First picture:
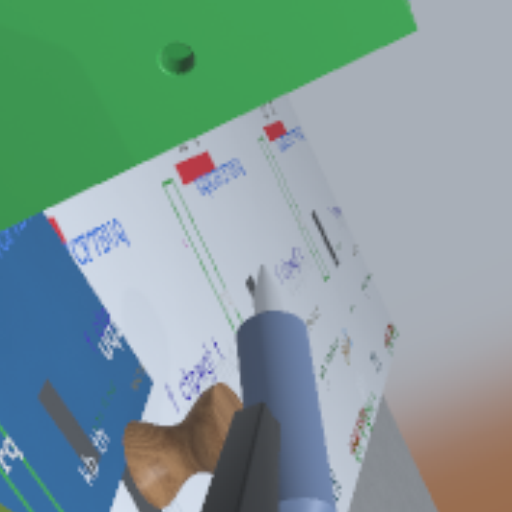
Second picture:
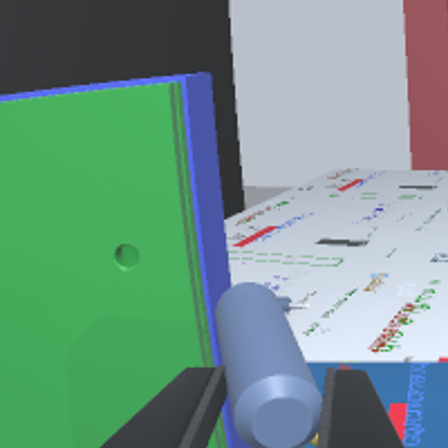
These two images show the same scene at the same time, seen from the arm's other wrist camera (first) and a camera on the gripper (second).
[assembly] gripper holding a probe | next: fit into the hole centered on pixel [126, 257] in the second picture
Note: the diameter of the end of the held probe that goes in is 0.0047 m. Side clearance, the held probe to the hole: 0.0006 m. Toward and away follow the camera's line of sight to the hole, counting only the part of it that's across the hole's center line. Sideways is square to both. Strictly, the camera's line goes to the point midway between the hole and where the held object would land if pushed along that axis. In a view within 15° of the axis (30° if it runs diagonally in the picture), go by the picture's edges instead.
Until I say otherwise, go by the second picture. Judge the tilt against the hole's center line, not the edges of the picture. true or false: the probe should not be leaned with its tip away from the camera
true

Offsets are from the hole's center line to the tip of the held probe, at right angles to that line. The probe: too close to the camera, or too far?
Too close

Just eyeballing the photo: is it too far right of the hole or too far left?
It's too far right.

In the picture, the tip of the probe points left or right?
left

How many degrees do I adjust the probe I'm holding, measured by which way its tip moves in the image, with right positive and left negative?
9°
